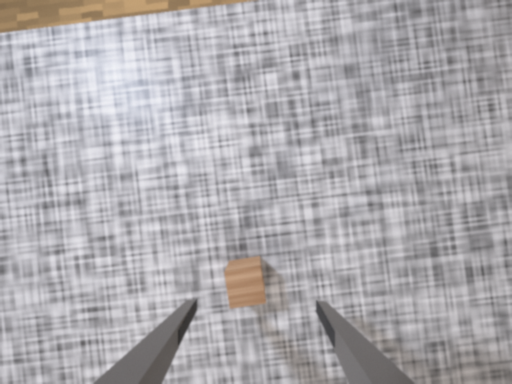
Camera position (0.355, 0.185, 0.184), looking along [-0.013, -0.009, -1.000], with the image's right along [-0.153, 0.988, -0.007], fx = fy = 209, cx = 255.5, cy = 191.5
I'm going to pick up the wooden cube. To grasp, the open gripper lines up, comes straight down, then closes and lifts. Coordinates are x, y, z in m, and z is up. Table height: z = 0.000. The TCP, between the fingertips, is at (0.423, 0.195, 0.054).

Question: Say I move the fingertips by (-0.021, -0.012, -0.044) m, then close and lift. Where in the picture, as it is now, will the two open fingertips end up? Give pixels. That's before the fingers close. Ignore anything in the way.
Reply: (201, 249) and (290, 249)

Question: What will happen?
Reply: The fingers miss it, and close on air.

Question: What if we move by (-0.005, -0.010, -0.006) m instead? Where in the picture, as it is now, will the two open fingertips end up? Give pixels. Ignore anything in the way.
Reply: (186, 289) and (299, 290)

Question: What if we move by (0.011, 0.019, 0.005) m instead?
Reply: (224, 332) and (348, 334)
